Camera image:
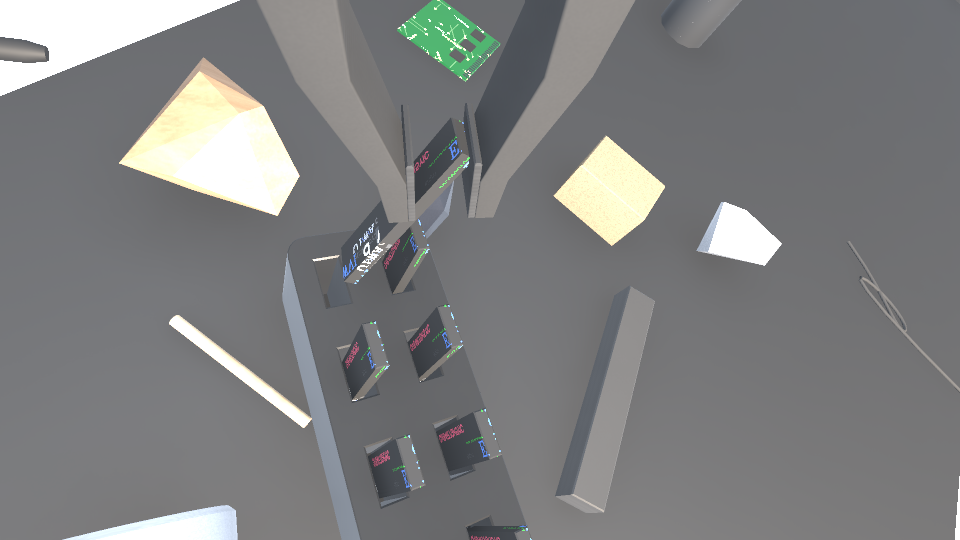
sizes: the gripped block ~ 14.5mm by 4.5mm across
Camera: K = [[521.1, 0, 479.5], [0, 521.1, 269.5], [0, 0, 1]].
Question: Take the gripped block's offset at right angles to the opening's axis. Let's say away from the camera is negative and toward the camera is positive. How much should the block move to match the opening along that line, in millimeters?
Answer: +2.8 mm

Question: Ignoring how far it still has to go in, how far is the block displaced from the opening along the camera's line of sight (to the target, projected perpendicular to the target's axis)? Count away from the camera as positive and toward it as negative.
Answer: +2.8 mm

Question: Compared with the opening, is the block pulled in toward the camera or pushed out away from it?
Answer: Pushed out

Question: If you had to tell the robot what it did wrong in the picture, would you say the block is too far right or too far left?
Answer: I'd say it's too far right.

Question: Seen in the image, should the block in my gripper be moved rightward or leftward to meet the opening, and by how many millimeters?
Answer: Leftward, 3.3 mm

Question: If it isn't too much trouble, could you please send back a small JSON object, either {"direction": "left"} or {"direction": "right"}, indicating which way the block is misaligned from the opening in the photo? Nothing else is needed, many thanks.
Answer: {"direction": "right"}

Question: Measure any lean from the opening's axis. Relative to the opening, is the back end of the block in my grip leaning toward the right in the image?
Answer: Yes

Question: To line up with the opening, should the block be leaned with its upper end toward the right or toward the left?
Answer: Its upper end should be leaned toward the left.

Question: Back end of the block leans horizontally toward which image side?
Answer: Right

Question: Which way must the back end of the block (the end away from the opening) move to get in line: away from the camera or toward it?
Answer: Toward it

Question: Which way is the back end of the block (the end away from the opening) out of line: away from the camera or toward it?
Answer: Away from the camera

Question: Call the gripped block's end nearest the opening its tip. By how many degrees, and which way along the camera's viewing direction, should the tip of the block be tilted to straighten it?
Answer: 14° away from the camera

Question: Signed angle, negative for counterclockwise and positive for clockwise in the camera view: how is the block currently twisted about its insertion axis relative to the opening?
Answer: 13°

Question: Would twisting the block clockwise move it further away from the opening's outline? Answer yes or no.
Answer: Yes
